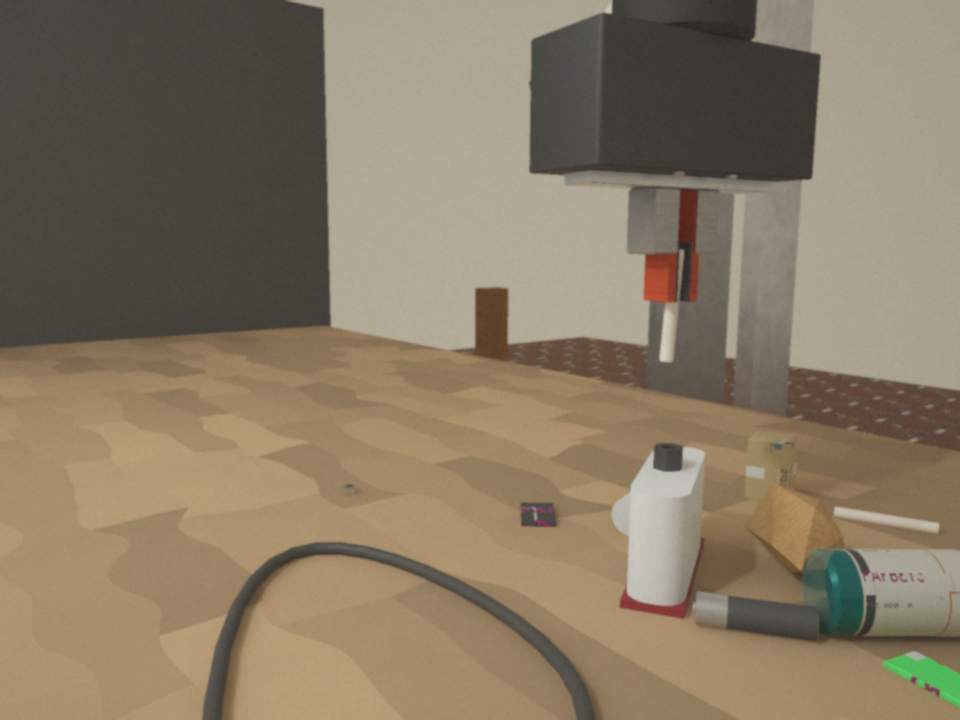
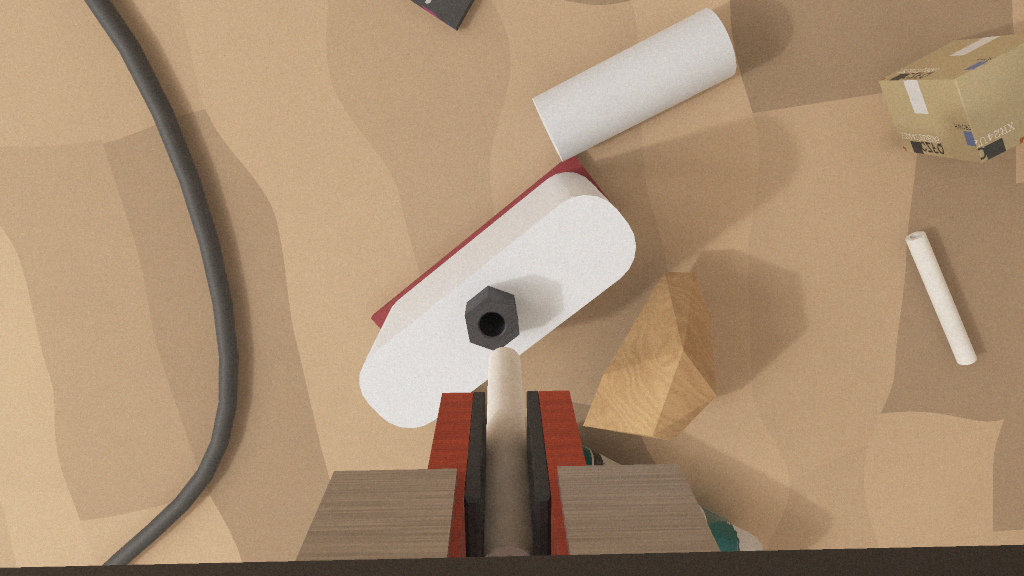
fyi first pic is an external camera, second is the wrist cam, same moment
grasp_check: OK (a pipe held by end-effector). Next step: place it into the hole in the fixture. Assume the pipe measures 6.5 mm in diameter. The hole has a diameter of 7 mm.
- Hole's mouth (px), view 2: (492, 325)
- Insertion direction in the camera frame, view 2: [-0.02, -0.29, 0.96]
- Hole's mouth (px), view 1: (668, 446)
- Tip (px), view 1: (666, 360)
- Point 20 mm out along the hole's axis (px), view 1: (670, 407)
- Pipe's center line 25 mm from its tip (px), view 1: (671, 311)
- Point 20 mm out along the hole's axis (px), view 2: (491, 353)

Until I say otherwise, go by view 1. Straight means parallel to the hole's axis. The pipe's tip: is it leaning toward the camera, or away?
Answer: away
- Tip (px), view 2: (504, 361)
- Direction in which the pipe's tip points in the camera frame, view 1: [-0.05, 0.98, 0.21]
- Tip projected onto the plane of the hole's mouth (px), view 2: (503, 298)

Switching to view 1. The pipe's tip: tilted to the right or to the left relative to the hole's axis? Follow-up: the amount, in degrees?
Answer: Left, 3°

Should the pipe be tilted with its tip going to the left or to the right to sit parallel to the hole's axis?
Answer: Right

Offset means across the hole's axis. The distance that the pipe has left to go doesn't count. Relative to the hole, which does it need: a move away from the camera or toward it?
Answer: toward
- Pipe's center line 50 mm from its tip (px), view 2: (508, 534)
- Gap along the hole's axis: 42 mm
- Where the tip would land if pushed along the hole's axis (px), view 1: (662, 442)
